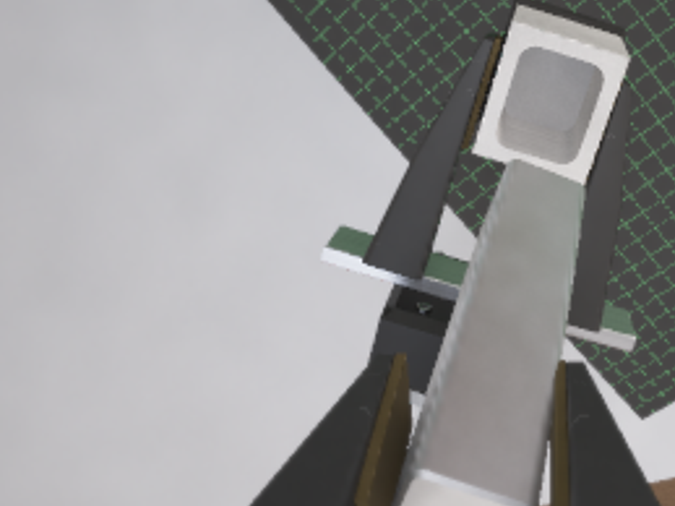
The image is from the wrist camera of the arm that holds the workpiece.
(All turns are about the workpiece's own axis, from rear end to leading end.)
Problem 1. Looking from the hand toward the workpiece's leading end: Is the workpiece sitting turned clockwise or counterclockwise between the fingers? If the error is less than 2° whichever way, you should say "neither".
Clockwise
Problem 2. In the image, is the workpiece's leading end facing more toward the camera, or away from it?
Away
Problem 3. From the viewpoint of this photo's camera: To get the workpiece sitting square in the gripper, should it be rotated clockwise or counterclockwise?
Counterclockwise
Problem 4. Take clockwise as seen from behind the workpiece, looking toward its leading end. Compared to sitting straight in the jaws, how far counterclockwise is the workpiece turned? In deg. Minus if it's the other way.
-19
